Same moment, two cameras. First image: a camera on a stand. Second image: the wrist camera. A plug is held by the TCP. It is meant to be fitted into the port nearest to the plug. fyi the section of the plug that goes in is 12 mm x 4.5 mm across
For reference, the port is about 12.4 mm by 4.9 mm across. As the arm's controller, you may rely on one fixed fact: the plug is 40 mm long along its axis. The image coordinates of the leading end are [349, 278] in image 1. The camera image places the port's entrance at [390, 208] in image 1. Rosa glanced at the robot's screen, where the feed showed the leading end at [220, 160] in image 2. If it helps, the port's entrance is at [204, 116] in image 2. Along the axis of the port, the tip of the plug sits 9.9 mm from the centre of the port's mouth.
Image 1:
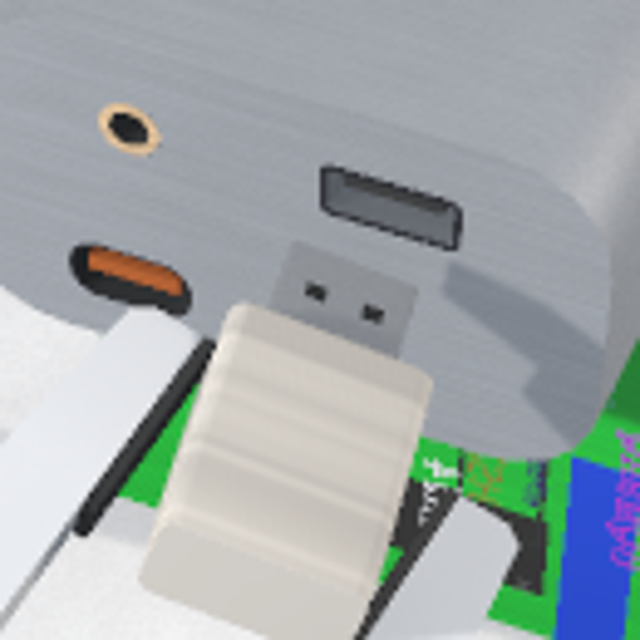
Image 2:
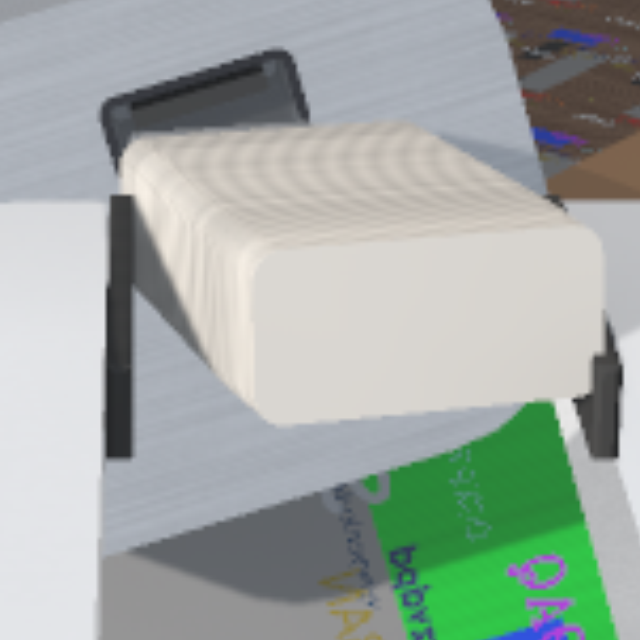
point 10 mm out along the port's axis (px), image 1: [348, 279]
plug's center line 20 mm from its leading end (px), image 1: [303, 429]
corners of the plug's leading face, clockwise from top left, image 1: [294, 237], [420, 286], [403, 319], [279, 270]
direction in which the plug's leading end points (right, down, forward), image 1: [0.26, -0.65, 0.71]
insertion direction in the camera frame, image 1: [0.43, -0.66, 0.62]
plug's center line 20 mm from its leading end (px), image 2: [311, 231]
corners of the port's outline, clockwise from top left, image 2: [108, 109], [282, 57], [300, 122], [127, 174]
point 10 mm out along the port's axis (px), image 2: [220, 162]
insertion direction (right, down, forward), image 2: [-0.08, -0.18, 0.98]
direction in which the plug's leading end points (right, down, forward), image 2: [-0.23, -0.06, 0.97]
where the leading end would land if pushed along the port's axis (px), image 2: [204, 115]
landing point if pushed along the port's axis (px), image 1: [390, 207]
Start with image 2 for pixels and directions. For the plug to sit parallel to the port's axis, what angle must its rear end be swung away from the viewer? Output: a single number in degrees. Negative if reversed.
3
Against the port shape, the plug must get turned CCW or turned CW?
CCW
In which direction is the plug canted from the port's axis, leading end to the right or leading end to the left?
left
